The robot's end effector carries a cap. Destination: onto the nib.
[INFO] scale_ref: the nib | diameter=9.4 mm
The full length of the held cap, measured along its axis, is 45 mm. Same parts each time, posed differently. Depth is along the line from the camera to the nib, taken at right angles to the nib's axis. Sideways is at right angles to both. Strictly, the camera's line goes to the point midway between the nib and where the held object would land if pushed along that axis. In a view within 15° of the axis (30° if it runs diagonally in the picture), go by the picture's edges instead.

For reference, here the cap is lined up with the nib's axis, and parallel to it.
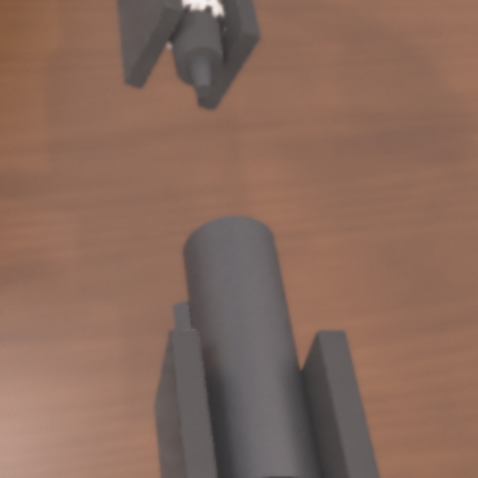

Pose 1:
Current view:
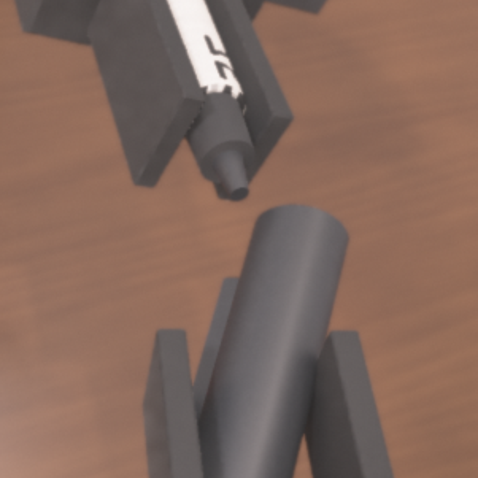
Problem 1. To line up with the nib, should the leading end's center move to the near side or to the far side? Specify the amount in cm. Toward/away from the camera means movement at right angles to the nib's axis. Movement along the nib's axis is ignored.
0.95 cm to the near side
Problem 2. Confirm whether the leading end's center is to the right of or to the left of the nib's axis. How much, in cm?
0.61 cm right
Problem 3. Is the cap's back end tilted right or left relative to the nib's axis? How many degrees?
29° left

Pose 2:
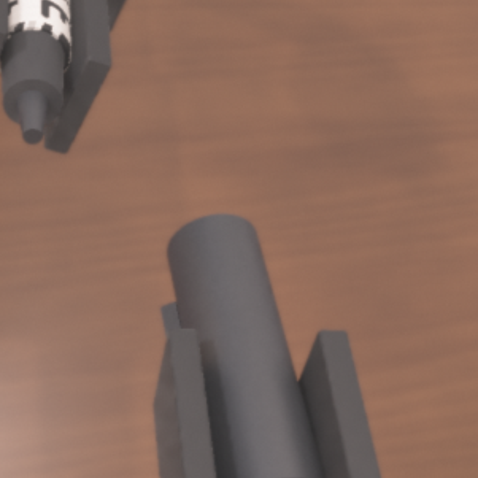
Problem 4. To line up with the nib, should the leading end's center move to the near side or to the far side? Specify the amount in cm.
2.44 cm to the near side
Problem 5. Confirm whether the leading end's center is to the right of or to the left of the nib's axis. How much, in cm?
2.44 cm right
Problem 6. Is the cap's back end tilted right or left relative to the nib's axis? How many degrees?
4° right

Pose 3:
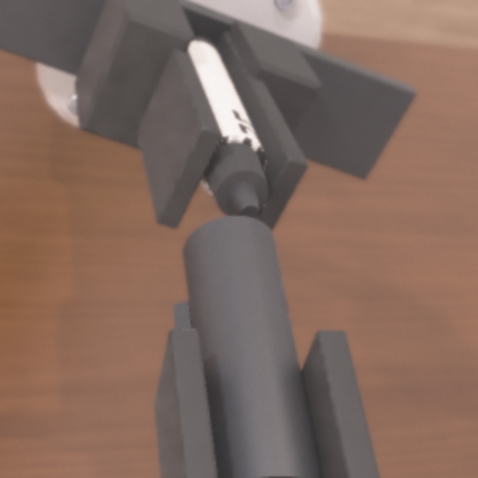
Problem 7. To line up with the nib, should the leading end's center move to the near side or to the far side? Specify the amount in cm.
0.20 cm to the near side
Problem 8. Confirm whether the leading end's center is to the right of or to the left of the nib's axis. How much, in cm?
0.47 cm left
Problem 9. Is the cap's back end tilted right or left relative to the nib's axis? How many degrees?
7° left

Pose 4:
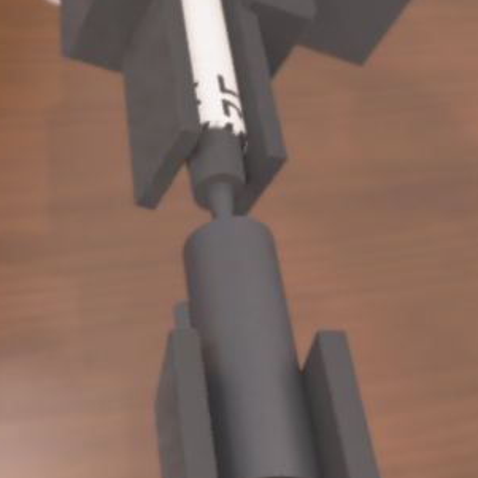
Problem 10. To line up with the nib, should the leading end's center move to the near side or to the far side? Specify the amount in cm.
0.00 cm
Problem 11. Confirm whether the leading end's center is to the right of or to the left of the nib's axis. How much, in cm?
0.00 cm
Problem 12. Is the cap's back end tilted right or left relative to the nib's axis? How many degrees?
0°

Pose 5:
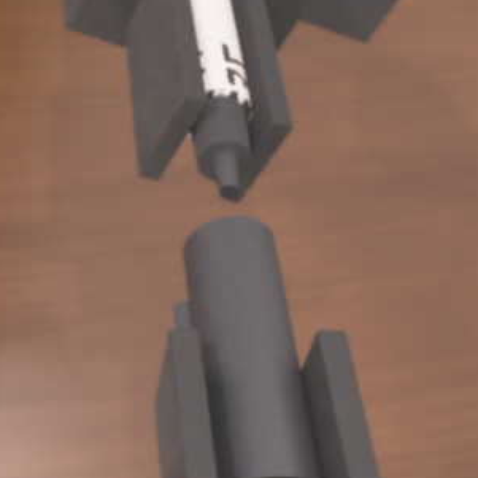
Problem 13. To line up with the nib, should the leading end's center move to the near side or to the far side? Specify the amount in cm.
0.38 cm to the near side
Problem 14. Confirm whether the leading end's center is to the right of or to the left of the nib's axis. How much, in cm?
0.14 cm left
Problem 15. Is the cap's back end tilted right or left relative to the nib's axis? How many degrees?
0°
